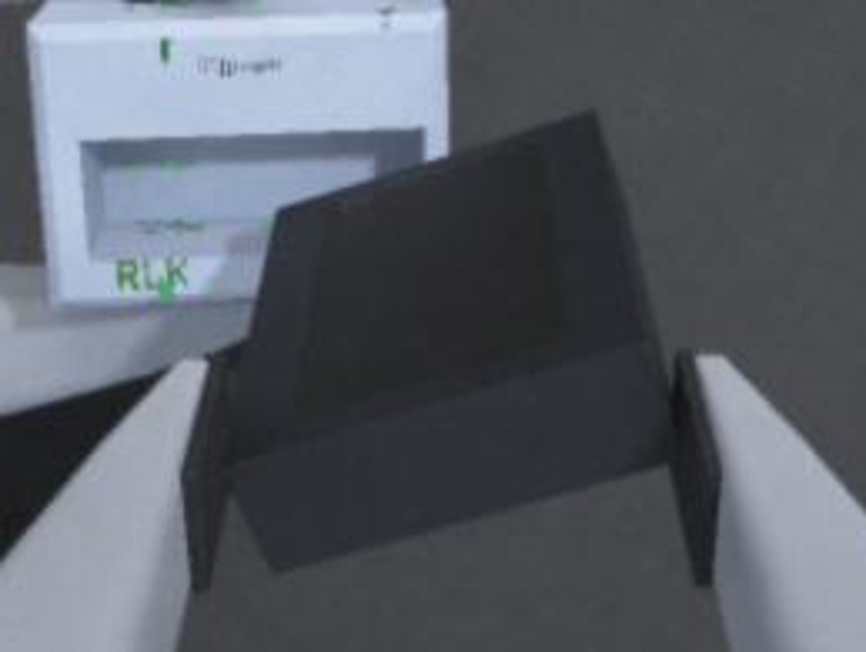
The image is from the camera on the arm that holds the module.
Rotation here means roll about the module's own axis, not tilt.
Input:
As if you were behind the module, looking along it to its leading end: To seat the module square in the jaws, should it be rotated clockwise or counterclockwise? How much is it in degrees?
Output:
19 degrees clockwise

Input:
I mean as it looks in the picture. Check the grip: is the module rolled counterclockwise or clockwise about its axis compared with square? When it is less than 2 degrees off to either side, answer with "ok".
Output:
counterclockwise

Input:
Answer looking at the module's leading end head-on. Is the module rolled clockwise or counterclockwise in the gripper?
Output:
clockwise

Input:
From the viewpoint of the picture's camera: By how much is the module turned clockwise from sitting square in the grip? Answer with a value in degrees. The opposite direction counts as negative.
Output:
-19
